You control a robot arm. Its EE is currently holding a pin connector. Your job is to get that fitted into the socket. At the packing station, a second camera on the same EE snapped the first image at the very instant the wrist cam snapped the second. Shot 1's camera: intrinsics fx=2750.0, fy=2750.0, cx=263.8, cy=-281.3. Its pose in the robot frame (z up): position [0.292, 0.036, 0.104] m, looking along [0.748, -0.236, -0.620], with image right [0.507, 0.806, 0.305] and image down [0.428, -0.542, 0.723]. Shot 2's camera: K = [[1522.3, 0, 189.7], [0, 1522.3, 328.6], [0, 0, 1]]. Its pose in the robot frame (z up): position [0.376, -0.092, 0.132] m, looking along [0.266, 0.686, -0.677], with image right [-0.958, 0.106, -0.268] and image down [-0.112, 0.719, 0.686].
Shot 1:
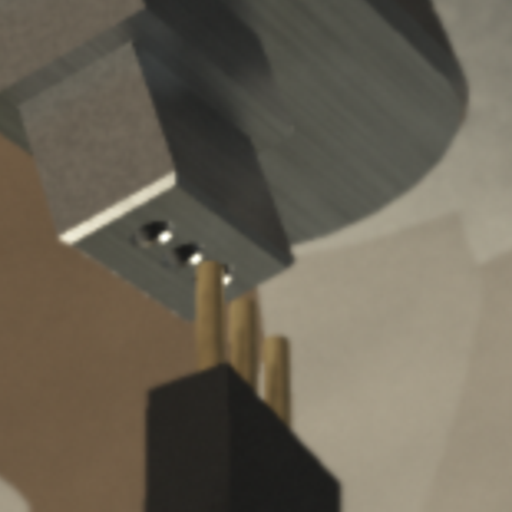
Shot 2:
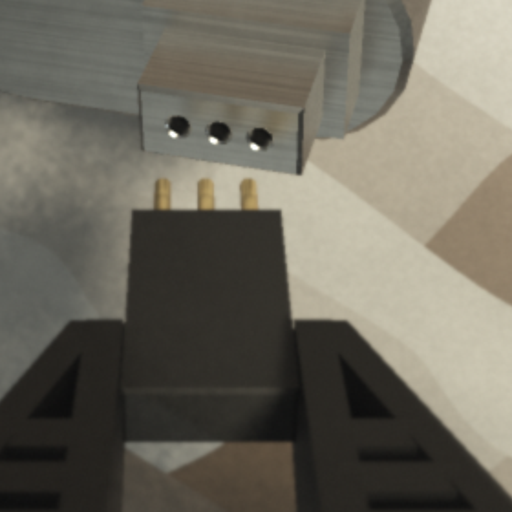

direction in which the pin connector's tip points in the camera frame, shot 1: [-0.02, -0.65, 0.76]
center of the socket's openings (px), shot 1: (183, 256)
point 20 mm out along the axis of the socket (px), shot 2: (150, 294)
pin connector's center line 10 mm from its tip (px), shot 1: (246, 474)
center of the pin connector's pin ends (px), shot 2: (205, 185)
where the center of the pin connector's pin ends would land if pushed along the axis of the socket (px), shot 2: (218, 153)
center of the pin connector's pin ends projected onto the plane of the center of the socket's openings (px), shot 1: (219, 236)
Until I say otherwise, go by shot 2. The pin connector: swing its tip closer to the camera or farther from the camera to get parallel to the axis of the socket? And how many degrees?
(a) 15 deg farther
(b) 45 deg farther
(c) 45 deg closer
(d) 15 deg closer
d
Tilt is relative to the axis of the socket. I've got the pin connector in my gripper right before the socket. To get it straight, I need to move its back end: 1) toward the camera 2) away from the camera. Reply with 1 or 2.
2
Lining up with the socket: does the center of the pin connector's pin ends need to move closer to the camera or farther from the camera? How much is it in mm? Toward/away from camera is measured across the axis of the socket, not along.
closer, 2.1 mm
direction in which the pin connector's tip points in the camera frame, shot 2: [0.00, -0.57, 0.82]
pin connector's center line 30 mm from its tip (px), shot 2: (209, 408)
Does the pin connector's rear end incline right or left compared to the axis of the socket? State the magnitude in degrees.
right, 11 deg
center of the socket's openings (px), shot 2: (218, 133)
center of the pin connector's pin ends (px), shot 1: (243, 306)
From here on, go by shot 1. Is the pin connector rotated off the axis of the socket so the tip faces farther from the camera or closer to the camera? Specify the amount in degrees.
farther, 12 deg
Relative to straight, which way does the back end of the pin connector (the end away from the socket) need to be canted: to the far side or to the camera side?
Far side
